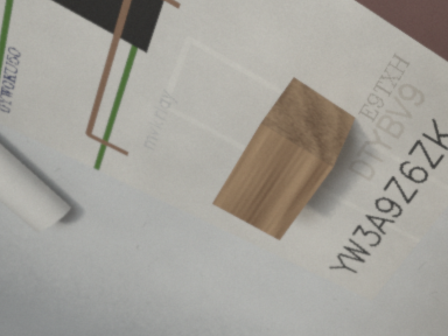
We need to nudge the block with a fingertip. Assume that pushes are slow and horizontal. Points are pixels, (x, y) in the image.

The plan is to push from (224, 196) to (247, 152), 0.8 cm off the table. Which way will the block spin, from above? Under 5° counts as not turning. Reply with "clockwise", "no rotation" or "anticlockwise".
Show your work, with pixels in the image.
In the image, it goes mostly up.
The center of mass is at (286, 158). Projected to the push's height, it's at (294, 145).
The push's line passes left of the center of mass.
Pushing up, left of the center of mass, turns it clockwise.
Answer: clockwise
